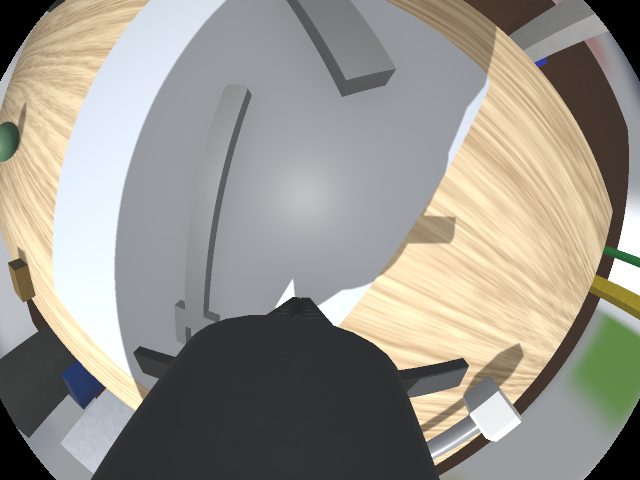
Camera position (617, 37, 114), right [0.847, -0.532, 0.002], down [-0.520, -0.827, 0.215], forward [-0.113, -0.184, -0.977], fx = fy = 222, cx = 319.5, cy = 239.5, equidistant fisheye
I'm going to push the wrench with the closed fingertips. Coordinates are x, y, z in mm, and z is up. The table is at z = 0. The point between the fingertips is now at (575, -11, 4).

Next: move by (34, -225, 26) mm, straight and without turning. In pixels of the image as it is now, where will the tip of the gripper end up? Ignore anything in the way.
(452, 442)

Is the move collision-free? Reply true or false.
false
